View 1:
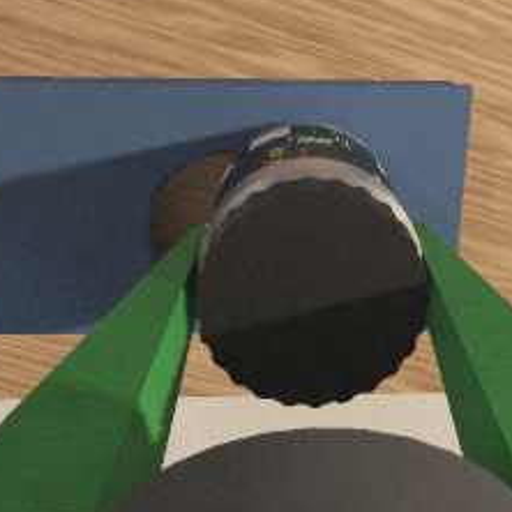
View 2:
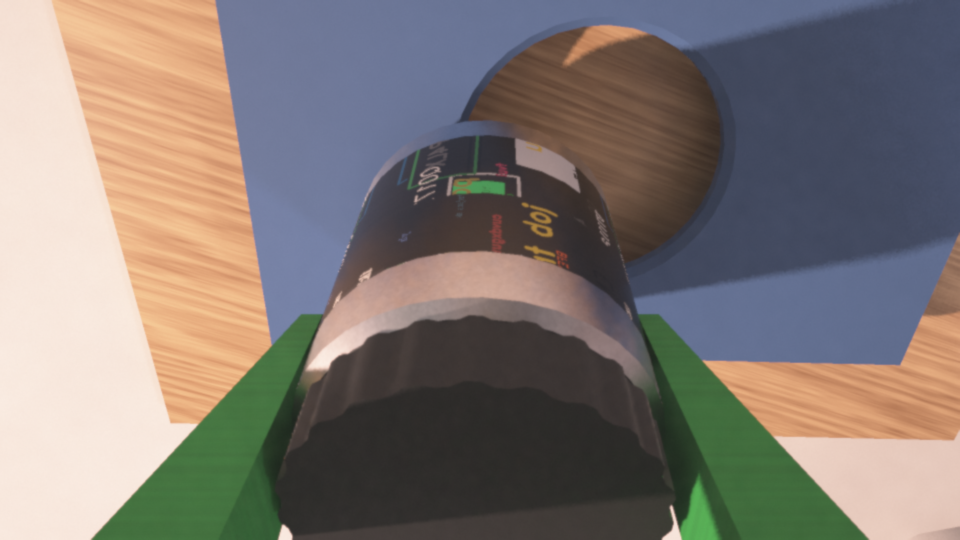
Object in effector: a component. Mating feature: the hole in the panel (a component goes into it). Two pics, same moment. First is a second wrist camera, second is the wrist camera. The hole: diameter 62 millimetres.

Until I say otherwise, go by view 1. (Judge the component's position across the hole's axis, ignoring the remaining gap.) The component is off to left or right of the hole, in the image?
Right

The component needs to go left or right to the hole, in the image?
Left

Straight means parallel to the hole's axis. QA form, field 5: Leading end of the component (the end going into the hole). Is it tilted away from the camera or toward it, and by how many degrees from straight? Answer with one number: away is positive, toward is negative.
6°

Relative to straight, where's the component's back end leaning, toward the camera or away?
It's leaning toward the camera.

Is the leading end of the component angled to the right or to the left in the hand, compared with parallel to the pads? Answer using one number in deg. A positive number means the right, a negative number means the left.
-2

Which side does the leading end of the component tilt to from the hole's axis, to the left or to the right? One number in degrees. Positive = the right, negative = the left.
-1

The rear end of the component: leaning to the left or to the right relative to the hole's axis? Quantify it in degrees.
1° right

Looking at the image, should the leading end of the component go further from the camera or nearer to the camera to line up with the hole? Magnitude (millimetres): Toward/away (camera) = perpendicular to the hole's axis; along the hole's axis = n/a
18.2 mm further

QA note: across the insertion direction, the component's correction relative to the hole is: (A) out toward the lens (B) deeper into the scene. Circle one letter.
B
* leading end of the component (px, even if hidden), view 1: (303, 201)
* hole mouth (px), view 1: (235, 235)
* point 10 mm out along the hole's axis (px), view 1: (232, 248)
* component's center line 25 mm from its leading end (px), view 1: (306, 227)
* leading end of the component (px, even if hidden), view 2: (485, 233)
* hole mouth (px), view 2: (592, 166)
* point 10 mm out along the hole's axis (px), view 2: (599, 182)
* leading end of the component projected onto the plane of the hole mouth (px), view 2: (485, 224)
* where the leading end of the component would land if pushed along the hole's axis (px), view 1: (303, 195)

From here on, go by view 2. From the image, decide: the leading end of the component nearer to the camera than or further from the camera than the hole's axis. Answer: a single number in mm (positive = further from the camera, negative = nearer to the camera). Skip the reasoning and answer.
8.9
